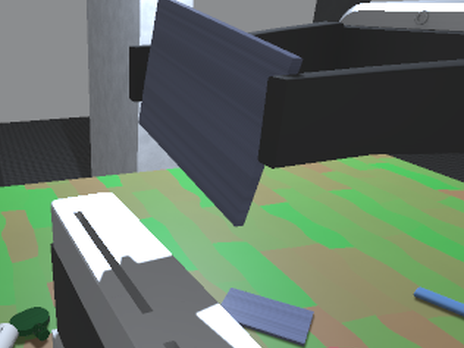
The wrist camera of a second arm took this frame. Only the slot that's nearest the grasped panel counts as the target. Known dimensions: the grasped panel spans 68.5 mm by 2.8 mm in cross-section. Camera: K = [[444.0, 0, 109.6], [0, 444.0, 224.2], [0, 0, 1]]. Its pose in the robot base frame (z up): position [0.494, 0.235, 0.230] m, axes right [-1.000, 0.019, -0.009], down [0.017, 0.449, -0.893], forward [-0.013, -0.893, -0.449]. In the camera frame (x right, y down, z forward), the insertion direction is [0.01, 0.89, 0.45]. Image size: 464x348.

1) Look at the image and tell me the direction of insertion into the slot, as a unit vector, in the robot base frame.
[0.00, 0.00, -1.00]

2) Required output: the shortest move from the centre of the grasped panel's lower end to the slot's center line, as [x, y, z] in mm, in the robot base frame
[25.3, 8.8, 0.0]

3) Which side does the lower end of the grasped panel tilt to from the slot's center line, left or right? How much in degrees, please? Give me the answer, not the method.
left, 7.8 degrees

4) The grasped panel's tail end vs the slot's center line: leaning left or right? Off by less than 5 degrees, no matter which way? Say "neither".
right

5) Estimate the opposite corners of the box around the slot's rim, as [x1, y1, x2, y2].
[73, 211, 153, 313]

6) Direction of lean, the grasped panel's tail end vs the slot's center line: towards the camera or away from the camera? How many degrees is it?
towards, 8.3 degrees

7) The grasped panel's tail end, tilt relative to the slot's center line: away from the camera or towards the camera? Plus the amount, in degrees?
towards, 8.3 degrees

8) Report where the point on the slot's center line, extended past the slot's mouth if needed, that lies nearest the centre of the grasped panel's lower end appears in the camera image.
[104, 176]

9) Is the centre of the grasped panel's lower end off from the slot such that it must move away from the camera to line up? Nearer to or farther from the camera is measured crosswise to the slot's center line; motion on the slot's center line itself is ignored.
no

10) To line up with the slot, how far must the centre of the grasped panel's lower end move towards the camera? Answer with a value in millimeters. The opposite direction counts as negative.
+11

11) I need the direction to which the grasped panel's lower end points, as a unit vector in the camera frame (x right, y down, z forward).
[-0.11, 0.81, 0.58]

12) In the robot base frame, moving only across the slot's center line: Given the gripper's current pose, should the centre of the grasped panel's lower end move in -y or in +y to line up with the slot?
+y

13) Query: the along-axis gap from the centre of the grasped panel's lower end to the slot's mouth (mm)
27 mm

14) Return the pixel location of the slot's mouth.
[105, 252]

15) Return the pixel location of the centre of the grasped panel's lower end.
[181, 165]

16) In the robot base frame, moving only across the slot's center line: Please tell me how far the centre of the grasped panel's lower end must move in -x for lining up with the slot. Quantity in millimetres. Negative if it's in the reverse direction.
-25

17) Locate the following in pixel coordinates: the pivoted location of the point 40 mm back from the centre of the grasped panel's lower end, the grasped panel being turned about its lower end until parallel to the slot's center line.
[190, 32]
